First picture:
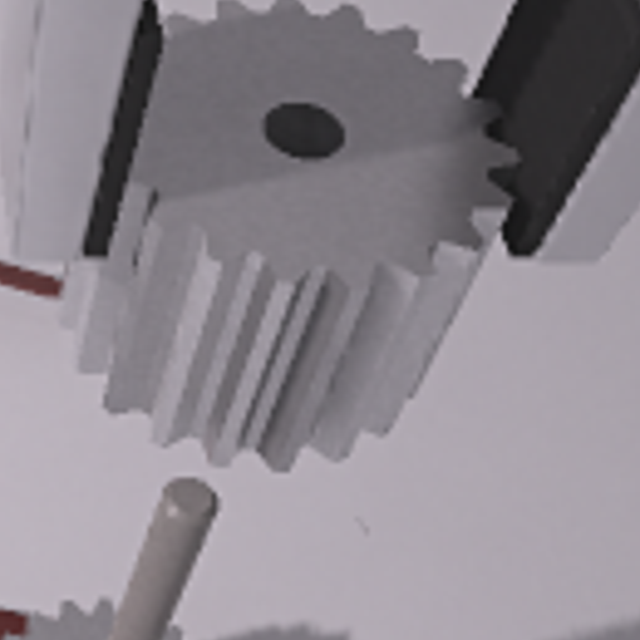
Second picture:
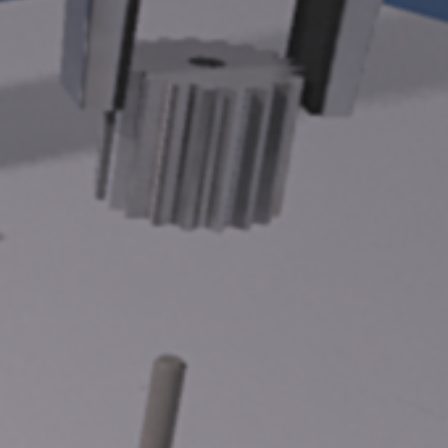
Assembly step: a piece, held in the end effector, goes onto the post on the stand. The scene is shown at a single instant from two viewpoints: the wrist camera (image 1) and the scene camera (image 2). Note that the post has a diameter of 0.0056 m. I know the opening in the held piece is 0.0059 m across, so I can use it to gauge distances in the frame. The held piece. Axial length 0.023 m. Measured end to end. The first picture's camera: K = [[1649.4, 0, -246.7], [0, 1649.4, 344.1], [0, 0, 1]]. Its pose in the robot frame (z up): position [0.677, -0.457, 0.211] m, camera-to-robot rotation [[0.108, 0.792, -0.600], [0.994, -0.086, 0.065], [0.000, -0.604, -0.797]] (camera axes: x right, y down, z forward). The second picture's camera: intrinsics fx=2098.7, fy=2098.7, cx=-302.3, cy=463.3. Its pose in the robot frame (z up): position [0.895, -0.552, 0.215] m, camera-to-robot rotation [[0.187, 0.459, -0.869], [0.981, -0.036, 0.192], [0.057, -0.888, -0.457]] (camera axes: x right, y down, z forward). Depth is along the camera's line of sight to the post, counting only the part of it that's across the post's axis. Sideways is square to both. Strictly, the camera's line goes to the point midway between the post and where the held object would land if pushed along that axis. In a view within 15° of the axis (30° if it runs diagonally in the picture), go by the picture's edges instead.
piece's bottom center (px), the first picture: (238, 322)
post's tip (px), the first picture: (191, 496)
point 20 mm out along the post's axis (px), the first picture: (239, 376)
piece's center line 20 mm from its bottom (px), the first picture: (295, 155)
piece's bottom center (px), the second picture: (186, 199)
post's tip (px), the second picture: (170, 359)
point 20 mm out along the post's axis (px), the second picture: (190, 248)
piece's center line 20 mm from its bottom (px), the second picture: (204, 78)
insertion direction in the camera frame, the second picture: [-0.06, 0.89, 0.46]
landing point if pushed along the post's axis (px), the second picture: (158, 361)
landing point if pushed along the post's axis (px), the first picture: (169, 502)

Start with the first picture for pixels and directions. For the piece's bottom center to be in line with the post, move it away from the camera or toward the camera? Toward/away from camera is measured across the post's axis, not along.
away
